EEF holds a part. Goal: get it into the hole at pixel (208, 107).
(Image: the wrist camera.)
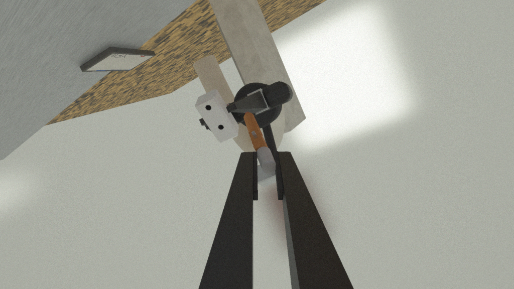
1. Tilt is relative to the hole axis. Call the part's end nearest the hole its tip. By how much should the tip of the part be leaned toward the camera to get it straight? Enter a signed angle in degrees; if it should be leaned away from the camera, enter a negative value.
9°

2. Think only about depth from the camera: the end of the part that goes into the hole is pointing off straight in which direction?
Away from the camera

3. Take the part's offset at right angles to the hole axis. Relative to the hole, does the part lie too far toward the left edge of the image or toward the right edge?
It lies too far toward the right edge.

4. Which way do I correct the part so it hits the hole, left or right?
left

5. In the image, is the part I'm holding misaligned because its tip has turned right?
No

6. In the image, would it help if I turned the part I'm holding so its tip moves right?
Yes

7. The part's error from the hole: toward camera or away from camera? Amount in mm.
Toward camera, 12.6 mm.
